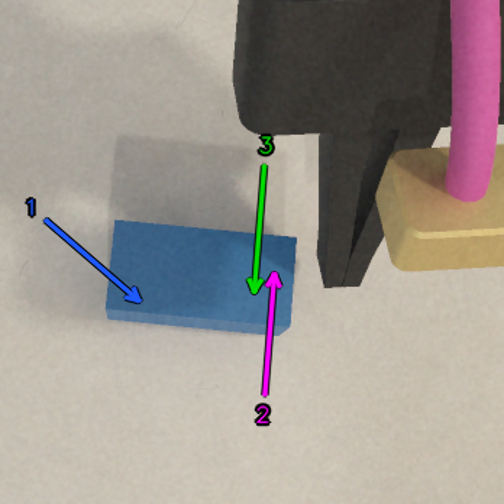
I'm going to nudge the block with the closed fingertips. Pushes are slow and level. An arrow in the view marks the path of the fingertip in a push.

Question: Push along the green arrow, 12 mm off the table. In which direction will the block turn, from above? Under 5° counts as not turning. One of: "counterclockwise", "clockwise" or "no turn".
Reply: clockwise

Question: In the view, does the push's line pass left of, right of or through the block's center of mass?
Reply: Right of it

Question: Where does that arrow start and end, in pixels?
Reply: From (264, 166) to (254, 291)
